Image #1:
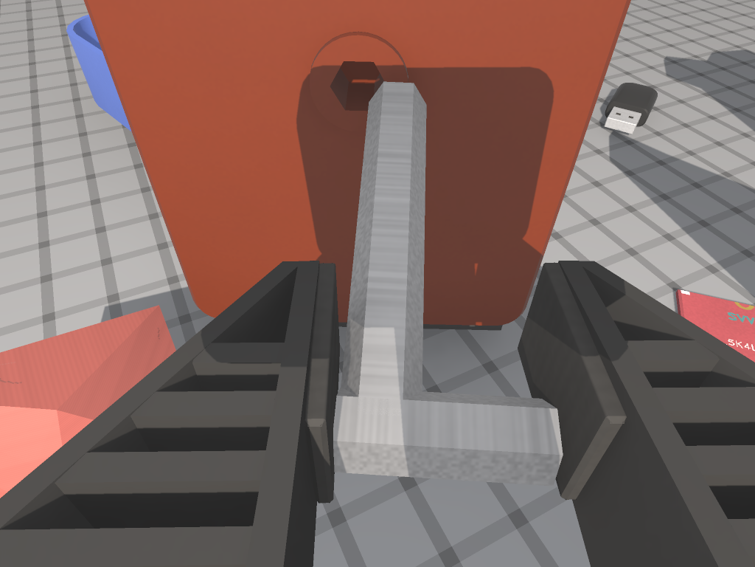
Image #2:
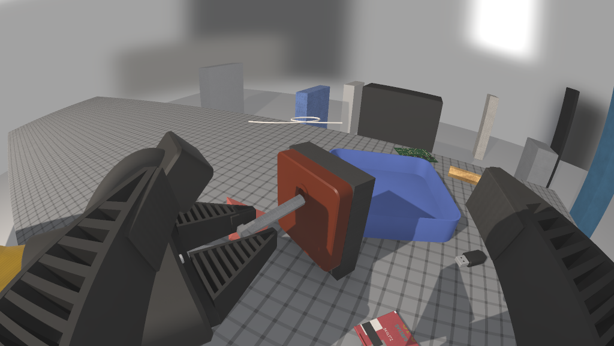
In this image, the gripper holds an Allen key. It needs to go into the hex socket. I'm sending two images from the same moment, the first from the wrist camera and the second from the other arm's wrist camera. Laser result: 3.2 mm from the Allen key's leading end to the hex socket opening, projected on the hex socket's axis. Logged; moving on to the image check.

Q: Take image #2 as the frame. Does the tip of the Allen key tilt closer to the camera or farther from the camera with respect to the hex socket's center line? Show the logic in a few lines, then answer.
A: If it were straight, the Allen key would be seen about 60° from end-on
It's seen about 72° from end-on
Its back end leans 72 - 60 = 12° farther from the camera, so its tip points closer to the camera
Answer: Closer

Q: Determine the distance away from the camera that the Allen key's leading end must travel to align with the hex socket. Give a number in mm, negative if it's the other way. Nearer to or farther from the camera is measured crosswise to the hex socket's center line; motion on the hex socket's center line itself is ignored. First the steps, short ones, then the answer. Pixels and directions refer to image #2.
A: Image #2: tip at x=302, y=199, hex socket at x=301, y=193
Image #1: tip at x=397, y=101, hex socket at x=358, y=87
Let g be the gap along the axis, d the offset away from image #2's camera, and s the offset downward in image #2
s ≈ 4.3 mm
In image #2 it looks 0.6 mm out along the axis: 0.87 g + 0.5 d - 0.01 s = 0.6
In image #1 it looks 6.1 mm across the axis (right is positive): -0.7 d + 0.71 s = 6.1
Solving: g = 3.2 mm, d = -4.4 mm
Answer: 4.4

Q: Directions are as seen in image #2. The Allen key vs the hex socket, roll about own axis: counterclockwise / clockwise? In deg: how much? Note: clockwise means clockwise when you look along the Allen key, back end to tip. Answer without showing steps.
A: 0°
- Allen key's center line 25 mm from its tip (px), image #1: x=390, y=235
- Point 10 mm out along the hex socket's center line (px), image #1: x=355, y=118
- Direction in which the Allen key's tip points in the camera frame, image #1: [0.06, -0.86, 0.50]
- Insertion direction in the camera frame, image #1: [0.02, -0.72, 0.70]
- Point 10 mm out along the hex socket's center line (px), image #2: x=290, y=197
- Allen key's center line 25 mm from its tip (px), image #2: x=273, y=215
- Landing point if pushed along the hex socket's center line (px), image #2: x=306, y=197
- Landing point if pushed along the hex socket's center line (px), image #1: x=397, y=91

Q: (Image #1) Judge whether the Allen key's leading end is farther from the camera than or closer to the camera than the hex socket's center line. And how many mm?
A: 0.5 mm farther

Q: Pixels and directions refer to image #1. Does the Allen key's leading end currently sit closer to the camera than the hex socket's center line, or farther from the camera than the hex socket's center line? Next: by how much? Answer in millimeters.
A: 0.5 mm farther
